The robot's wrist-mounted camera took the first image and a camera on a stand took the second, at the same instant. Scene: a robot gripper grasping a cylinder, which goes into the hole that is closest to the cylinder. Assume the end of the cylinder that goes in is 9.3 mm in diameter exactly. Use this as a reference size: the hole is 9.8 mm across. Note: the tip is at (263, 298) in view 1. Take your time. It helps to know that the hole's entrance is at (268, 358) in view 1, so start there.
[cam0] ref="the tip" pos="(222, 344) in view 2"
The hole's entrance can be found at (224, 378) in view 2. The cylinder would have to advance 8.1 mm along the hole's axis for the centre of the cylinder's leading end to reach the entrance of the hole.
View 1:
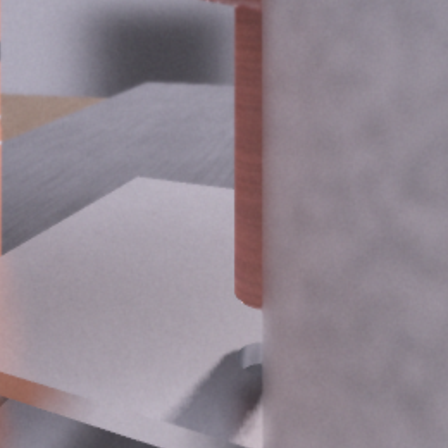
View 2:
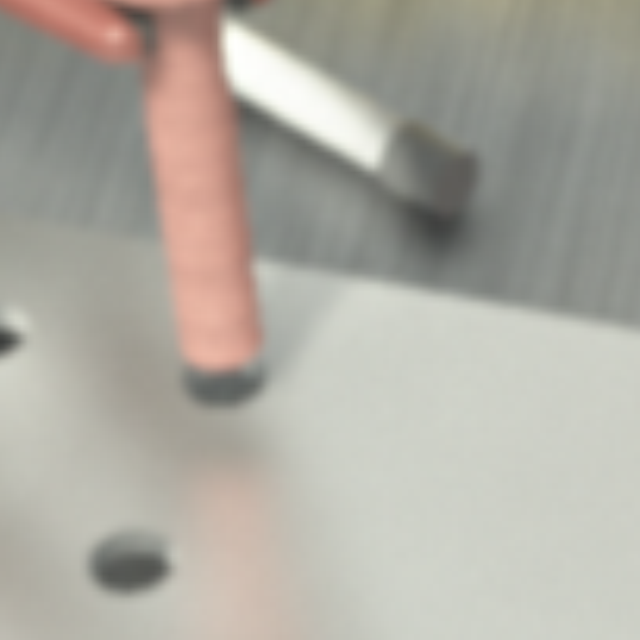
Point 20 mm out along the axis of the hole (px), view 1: (267, 230)
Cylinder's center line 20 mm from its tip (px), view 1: (263, 173)
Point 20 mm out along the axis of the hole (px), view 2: (208, 250)
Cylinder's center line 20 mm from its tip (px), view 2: (204, 212)
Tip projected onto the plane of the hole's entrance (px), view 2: (229, 395)
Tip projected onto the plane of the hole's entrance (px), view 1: (263, 348)
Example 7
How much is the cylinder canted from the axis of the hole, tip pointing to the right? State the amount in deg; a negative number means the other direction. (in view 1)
0
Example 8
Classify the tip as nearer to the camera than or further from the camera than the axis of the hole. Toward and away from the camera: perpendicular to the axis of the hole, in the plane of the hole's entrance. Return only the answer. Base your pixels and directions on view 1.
Further
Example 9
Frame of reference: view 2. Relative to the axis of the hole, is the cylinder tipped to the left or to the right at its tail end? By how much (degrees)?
Left, 1°
